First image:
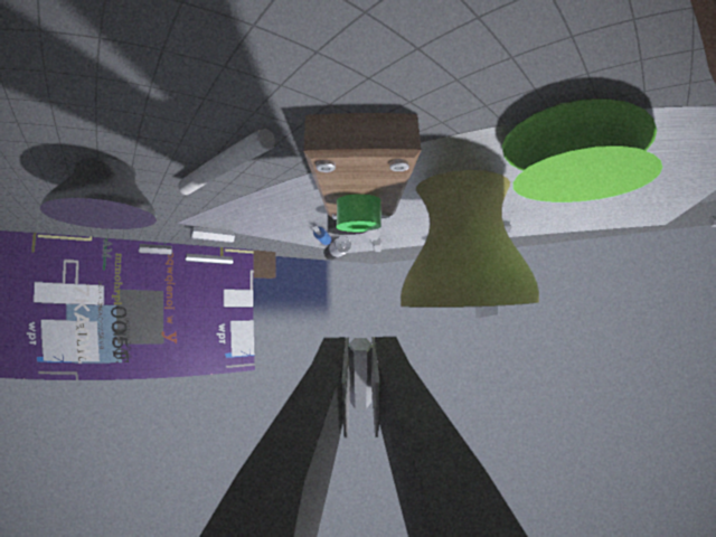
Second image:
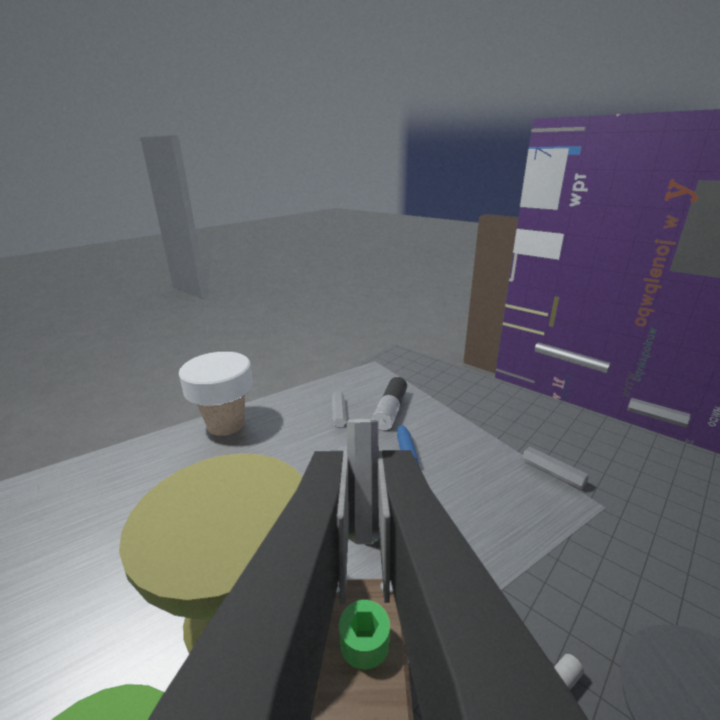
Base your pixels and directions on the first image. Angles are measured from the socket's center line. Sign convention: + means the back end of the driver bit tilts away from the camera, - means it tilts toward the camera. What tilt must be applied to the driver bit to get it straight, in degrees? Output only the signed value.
-32
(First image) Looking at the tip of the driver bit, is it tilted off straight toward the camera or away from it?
Toward
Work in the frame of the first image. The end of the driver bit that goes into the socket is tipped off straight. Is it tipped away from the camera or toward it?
toward
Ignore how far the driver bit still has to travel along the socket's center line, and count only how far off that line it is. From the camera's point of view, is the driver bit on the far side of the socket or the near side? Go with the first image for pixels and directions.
The near side
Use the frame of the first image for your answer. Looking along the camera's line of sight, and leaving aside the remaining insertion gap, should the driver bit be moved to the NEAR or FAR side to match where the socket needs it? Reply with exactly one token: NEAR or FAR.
FAR
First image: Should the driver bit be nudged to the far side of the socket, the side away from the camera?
Yes
